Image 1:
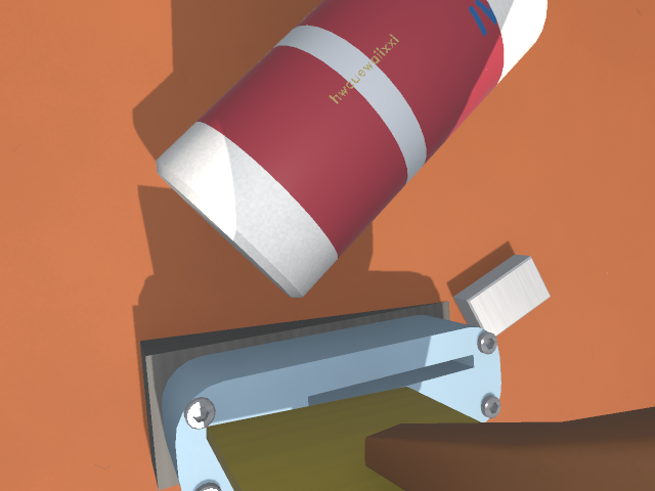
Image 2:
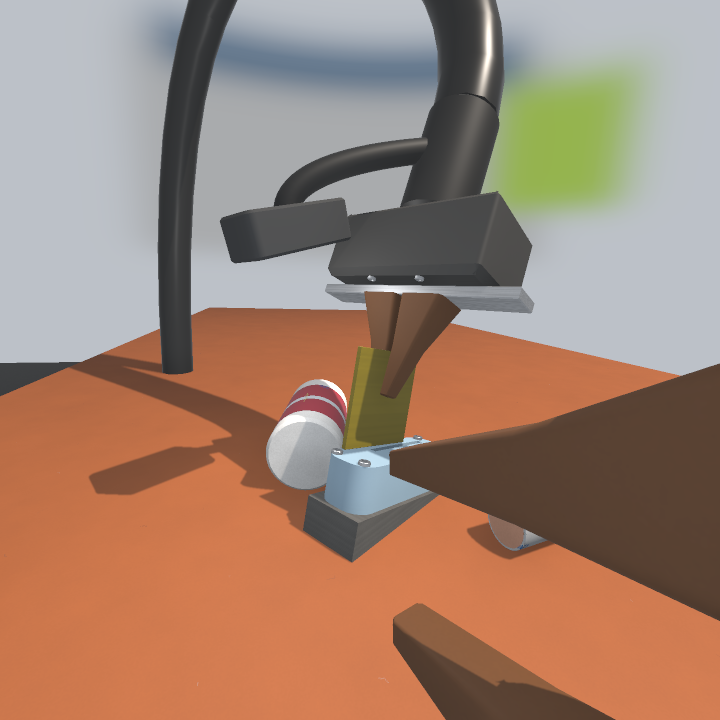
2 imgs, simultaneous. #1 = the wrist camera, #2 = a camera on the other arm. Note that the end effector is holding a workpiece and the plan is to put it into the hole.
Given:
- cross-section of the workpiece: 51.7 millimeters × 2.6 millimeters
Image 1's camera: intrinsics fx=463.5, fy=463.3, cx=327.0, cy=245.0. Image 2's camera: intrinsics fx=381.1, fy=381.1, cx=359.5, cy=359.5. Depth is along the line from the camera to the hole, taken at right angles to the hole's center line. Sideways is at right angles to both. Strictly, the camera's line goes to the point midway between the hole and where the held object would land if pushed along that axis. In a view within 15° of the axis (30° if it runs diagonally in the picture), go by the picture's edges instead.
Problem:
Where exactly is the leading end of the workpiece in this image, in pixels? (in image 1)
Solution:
[316, 409]
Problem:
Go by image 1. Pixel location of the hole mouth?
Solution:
[398, 380]
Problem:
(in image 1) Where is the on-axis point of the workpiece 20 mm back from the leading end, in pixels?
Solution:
[359, 443]
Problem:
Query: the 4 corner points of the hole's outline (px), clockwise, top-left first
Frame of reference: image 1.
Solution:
[307, 396], [473, 354], [474, 367], [309, 412]
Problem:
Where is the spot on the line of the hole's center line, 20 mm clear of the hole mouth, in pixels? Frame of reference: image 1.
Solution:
[449, 404]
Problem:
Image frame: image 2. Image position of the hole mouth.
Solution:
[398, 445]
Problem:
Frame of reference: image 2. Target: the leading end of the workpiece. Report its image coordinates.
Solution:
[374, 445]
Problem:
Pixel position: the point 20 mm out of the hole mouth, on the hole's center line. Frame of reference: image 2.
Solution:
[403, 414]
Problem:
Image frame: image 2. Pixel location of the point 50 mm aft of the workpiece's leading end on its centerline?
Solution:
[388, 360]
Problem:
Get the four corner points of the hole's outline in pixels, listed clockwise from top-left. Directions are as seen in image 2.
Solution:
[370, 449], [417, 440], [422, 442], [375, 451]
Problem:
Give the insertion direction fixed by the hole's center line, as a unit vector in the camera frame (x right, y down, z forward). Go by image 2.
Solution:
[-0.16, 0.99, 0.04]
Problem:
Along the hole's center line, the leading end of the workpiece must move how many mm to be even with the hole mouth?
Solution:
3.2 mm
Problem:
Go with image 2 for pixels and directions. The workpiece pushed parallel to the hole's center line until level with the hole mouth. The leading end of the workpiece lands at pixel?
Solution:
[374, 450]
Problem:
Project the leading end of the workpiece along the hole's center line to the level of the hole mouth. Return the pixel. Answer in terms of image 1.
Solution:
[311, 405]
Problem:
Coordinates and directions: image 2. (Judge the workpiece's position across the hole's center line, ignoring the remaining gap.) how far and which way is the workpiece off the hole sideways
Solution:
13.9 mm left
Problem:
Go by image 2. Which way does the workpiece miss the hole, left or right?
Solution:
left
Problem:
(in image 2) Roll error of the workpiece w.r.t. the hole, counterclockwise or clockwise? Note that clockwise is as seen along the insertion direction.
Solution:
clockwise
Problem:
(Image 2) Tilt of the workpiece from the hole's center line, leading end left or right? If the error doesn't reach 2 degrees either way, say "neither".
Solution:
neither
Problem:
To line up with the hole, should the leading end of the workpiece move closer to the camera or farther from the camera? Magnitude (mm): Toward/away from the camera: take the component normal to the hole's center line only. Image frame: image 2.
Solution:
farther, 21.7 mm
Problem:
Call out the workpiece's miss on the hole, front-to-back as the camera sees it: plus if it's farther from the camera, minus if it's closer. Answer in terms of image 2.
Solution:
-21.7 mm
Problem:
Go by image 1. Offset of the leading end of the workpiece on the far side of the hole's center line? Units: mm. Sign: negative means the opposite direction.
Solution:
-19.9
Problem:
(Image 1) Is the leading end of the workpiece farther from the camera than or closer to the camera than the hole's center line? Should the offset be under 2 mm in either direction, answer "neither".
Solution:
closer
